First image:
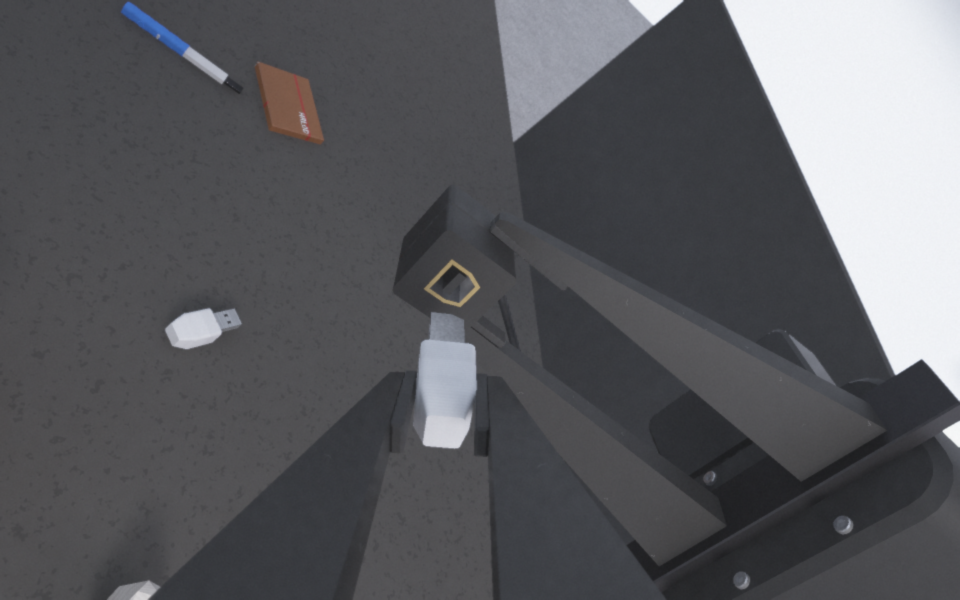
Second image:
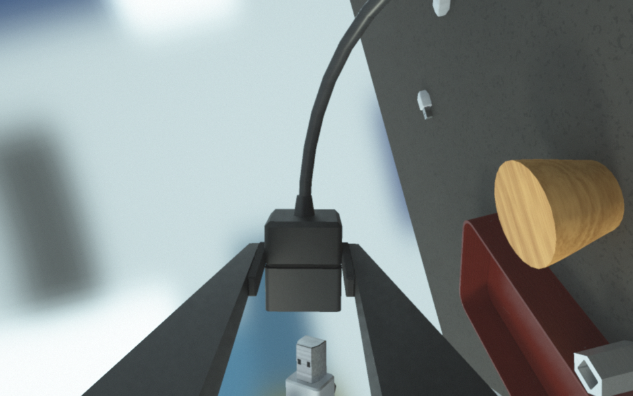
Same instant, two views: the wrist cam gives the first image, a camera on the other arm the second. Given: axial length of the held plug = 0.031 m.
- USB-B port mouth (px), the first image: (454, 285)
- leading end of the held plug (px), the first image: (445, 327)
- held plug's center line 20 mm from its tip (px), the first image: (444, 391)
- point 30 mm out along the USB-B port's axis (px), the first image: (448, 366)
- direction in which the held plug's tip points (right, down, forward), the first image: [-0.02, -0.60, 0.80]
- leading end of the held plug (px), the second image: (309, 341)
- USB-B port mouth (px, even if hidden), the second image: (304, 297)
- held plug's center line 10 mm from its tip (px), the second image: (310, 371)
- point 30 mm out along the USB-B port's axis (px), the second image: (304, 384)
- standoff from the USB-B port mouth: 15 mm
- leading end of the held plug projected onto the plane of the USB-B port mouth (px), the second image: (310, 297)
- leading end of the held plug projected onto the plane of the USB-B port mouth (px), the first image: (448, 290)

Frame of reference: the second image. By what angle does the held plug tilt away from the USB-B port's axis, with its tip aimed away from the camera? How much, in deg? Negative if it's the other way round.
3

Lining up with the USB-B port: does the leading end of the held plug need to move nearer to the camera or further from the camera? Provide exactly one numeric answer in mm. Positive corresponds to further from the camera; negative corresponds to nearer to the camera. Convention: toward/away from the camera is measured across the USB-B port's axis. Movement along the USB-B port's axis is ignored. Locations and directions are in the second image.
0

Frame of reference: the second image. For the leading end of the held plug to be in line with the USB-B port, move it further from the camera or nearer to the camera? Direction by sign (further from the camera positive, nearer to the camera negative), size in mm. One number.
0

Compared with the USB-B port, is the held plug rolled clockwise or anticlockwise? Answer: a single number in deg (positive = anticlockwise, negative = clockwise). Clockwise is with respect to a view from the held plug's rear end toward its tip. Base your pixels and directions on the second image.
32
